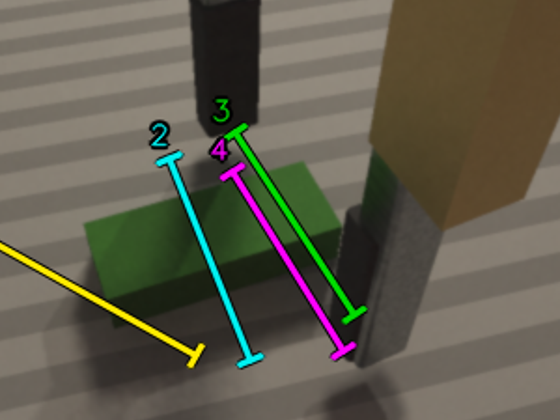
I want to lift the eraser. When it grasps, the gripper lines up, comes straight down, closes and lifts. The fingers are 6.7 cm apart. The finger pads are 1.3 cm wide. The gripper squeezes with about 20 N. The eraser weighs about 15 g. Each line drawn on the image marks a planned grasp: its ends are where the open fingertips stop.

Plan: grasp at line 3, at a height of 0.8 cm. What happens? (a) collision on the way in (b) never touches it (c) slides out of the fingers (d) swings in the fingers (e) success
e
